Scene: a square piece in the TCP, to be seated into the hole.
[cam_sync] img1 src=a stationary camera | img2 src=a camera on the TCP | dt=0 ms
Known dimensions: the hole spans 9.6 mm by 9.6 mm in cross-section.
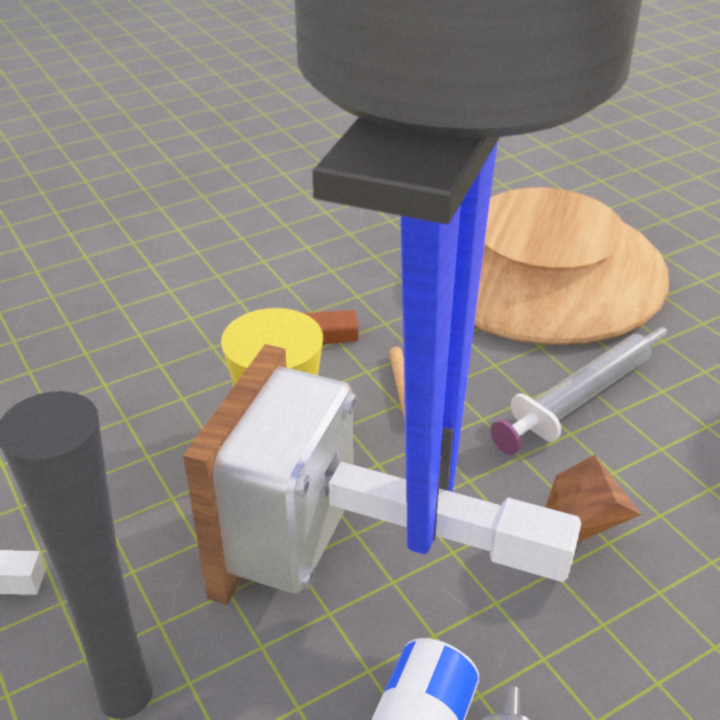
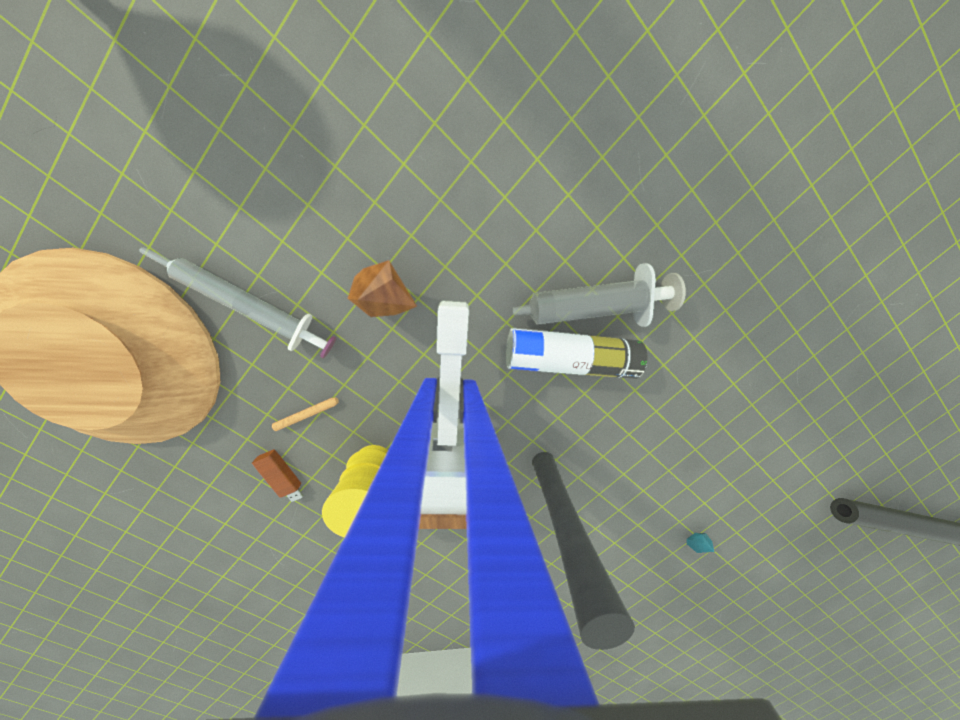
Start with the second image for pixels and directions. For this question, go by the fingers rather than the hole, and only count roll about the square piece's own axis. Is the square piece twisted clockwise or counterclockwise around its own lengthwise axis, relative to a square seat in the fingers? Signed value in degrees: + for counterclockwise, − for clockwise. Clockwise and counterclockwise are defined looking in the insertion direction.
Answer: -1
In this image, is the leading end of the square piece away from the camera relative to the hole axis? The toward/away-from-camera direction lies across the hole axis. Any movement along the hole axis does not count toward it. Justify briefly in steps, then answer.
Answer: The second image: leading end at [447, 440], hole at [442, 444]
The first image: leading end at [335, 483], hole at [332, 473]
Let g be the gap along the axis, d the offset away from the second image's camera, and s the offset to the right in the second image
s ≈ 2.1 mm
In the second image it looks 2.3 mm out along the axis: 0.82 g + 0.57 d = 2.3
In the first image it looks 2.6 mm across the axis (down is positive): 0.66 d + 0.76 s = 2.6
Solving: g = 1.7 mm, d = 1.5 mm
Answer: Yes
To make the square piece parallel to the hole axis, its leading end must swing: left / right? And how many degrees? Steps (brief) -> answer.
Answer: Leading end at [447, 440]
50 mm back along its center line: [452, 343]
If it were straight, that would be at [452, 343]
The difference has a component of 0.0 px left
At about 2.28 px/mm, that's 0.0 / 2.28 = 0.0 mm
Its back end leans asin(0.0 / 50) = 0° that way
Answer: 0 deg
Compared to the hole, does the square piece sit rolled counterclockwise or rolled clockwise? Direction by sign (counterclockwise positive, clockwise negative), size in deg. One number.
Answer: -1
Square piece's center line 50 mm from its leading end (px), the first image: [509, 532]
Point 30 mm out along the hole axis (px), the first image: [434, 501]
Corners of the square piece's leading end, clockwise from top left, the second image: [438, 434], [456, 435], [456, 445], [437, 444]
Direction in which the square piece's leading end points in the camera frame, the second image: [-0.08, 0.94, 0.34]
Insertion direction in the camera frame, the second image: [-0.08, 0.94, 0.34]
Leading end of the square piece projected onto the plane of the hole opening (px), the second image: [447, 443]
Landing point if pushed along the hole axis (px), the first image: [329, 481]
